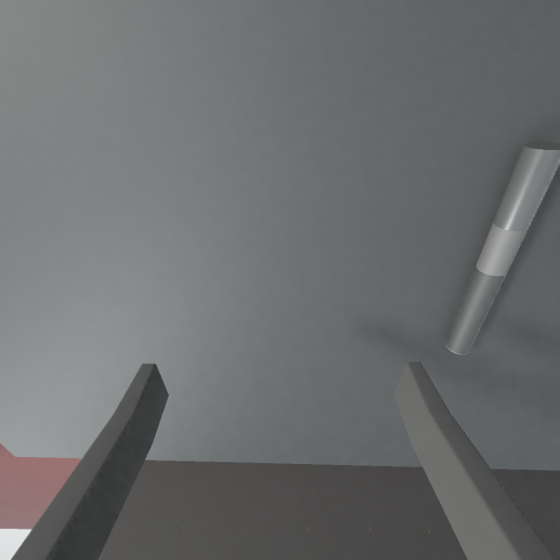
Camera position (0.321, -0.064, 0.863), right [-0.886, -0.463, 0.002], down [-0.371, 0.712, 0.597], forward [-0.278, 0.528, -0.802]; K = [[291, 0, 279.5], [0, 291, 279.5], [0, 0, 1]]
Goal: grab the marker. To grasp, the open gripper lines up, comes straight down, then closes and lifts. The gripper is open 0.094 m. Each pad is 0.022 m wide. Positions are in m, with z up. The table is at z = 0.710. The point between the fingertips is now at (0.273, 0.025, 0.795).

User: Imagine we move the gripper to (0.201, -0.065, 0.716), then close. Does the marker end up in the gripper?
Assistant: Yes
